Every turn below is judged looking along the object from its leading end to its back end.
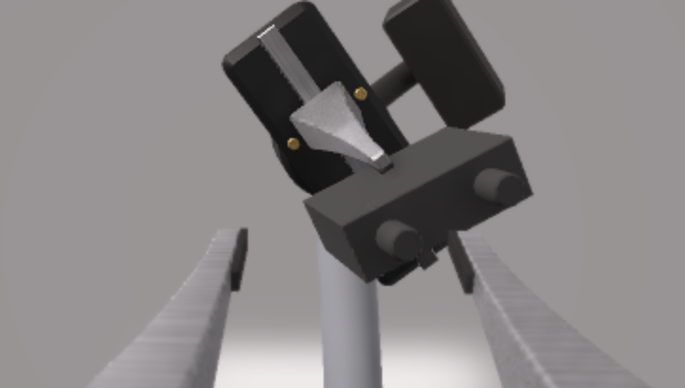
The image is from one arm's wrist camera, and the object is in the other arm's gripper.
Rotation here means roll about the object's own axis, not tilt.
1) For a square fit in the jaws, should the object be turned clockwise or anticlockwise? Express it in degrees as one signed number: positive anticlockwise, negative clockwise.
11
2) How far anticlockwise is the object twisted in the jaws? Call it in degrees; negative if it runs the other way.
-11
